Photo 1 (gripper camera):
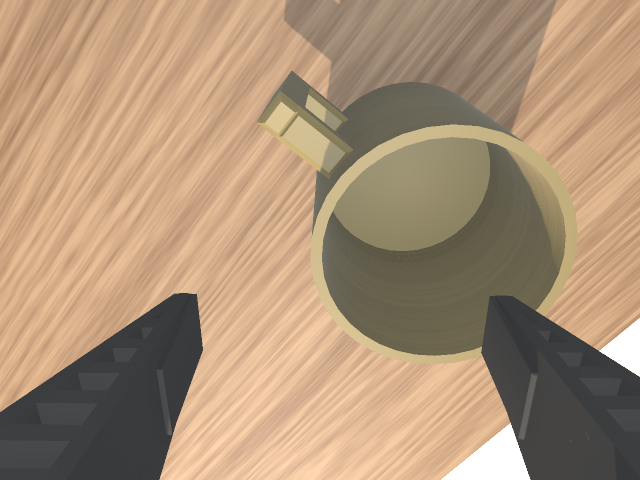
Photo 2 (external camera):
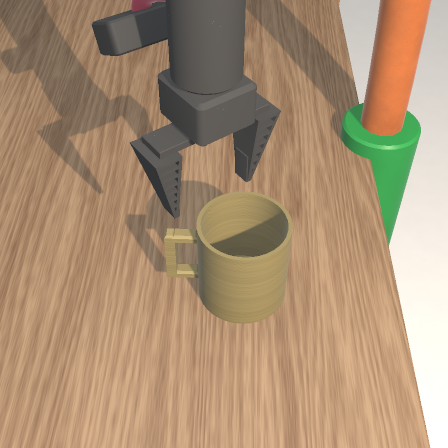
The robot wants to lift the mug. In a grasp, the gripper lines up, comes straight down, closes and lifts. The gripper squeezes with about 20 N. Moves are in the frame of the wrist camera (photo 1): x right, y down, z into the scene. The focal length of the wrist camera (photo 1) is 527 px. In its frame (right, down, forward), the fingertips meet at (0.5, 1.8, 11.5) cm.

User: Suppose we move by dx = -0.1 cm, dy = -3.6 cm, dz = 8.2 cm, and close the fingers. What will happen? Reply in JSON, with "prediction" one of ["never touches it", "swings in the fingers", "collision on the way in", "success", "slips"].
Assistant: {"prediction": "success"}

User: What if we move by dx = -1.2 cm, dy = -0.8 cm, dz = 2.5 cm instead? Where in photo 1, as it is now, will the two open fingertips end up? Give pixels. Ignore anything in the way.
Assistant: (176, 276) and (409, 277)

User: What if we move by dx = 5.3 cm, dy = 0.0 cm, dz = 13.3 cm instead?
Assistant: (376, 278) and (509, 279)

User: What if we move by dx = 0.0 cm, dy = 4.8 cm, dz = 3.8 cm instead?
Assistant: (230, 466) and (443, 469)

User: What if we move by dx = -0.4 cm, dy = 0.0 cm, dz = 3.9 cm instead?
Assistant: (216, 301) and (429, 303)

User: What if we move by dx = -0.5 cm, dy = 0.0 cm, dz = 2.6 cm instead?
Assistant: (203, 306) and (436, 308)

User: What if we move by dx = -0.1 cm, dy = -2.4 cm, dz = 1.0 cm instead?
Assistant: (207, 213) and (469, 214)
